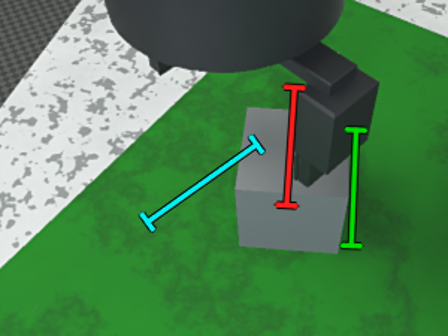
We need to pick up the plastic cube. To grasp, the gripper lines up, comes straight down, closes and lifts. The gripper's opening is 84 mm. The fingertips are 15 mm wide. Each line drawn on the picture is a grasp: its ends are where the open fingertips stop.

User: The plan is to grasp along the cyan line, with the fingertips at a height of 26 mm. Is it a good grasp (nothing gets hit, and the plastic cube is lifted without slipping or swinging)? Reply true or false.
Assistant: false
